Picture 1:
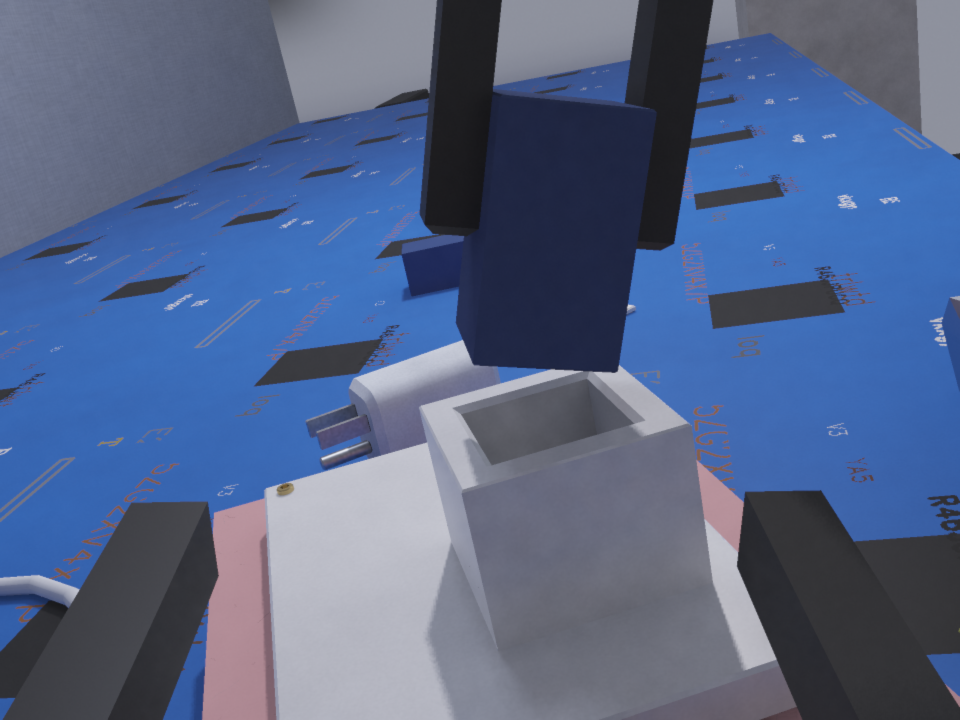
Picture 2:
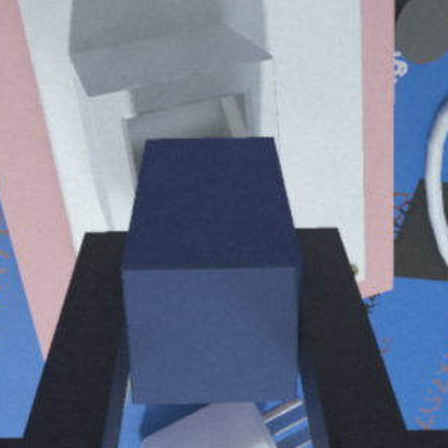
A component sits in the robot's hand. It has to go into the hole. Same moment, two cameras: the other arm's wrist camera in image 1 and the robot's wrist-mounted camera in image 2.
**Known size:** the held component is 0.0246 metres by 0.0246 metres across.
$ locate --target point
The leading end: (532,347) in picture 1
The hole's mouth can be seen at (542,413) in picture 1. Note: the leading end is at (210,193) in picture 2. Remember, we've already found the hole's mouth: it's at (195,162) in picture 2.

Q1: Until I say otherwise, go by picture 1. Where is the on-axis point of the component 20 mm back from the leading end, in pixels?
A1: (545,236)
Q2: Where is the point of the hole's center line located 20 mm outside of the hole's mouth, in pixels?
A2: (522,309)
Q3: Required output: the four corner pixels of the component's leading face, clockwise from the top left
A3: (455,324), (582,332), (617,373), (472,366)
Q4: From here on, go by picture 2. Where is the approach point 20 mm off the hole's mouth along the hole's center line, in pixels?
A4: (225,205)
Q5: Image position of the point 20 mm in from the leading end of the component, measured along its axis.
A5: (211,249)
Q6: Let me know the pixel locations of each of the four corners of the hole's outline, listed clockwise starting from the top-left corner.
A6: (127,120), (246,94), (255,199), (146,228)
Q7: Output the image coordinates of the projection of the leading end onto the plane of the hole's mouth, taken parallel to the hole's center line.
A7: (193,167)
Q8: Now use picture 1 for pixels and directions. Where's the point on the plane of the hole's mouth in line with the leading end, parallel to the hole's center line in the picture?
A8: (544,410)
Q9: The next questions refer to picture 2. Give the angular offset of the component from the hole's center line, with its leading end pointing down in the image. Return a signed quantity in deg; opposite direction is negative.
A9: -1
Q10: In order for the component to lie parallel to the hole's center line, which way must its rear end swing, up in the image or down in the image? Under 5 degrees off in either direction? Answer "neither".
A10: neither
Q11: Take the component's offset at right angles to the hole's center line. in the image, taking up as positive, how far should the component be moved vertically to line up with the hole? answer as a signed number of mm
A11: +1.2 mm
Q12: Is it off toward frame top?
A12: No
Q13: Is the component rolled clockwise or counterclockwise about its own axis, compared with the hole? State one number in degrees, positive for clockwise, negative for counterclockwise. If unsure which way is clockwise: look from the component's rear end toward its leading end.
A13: 5
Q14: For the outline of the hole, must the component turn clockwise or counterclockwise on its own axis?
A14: counterclockwise
